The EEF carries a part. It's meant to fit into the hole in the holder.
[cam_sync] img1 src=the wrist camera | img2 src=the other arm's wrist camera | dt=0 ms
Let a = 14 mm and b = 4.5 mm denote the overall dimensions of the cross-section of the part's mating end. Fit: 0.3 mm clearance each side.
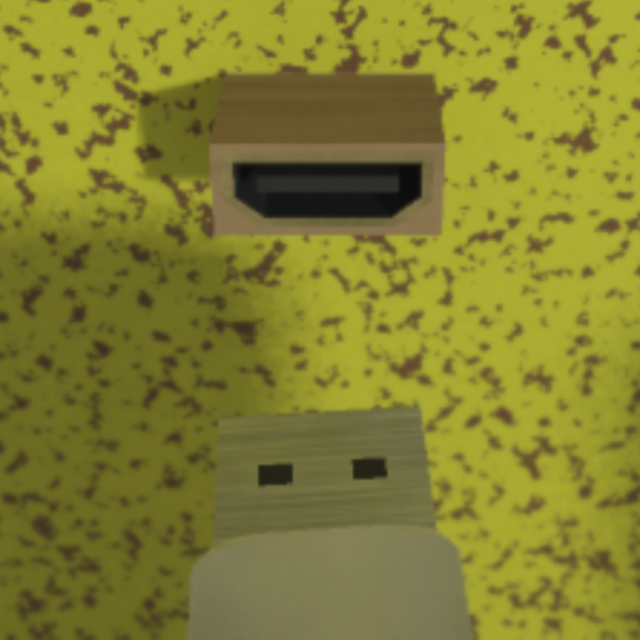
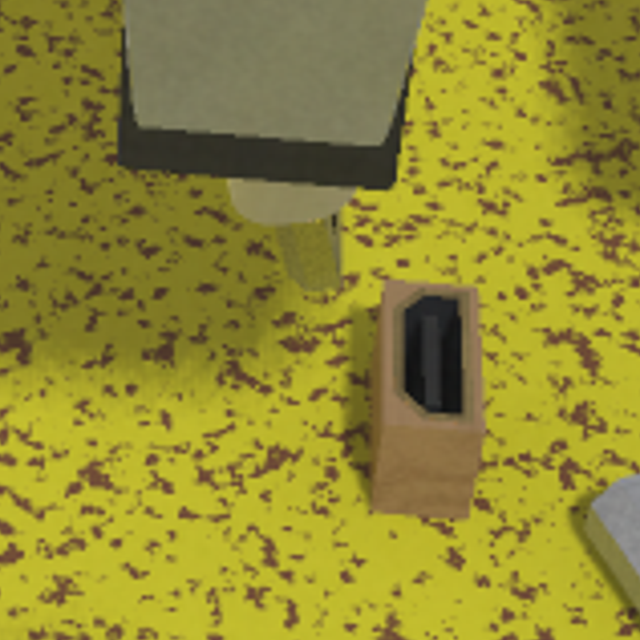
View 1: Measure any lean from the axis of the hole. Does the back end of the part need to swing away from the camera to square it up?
No
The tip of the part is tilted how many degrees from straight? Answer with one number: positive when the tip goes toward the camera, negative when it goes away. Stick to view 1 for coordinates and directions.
+15°
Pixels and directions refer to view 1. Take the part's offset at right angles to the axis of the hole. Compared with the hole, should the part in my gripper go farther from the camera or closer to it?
It should go closer to the camera.
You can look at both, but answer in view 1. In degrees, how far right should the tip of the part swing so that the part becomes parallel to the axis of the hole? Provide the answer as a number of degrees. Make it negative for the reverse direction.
4
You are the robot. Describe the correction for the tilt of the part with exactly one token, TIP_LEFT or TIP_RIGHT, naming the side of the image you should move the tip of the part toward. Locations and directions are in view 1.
TIP_RIGHT
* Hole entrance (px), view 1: x=327, y=190
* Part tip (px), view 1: x=320, y=426
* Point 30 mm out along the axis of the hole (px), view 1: x=316, y=542
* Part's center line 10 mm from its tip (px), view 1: x=327, y=581
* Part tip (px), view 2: x=316, y=233
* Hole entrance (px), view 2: x=432, y=352
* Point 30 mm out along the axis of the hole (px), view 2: x=478, y=79
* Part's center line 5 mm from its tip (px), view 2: x=306, y=190
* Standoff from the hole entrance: 12.3 mm
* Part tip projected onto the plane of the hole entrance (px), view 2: x=304, y=338
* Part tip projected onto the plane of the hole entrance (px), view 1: x=323, y=305
